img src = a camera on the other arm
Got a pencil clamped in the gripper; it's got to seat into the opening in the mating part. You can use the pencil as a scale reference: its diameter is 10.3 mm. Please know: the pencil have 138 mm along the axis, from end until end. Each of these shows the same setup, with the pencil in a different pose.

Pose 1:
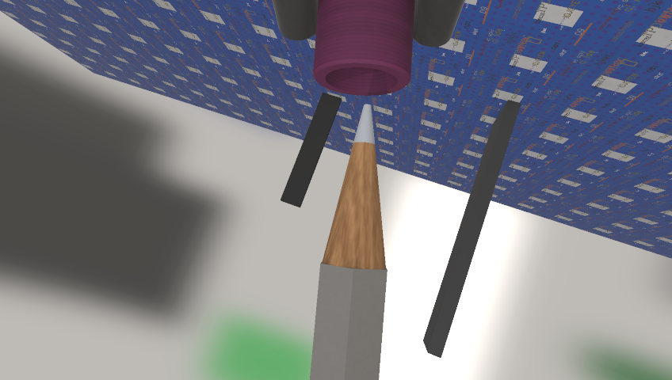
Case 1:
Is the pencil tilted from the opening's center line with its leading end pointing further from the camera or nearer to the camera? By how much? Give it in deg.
Nearer, 0.9°

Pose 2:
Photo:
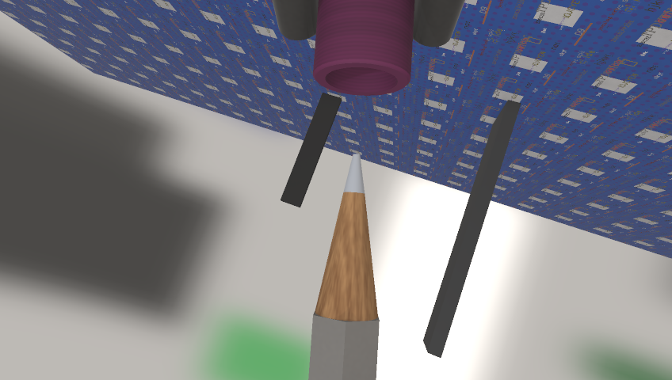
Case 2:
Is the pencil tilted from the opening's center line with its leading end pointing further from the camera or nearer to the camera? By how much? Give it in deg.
0.0°
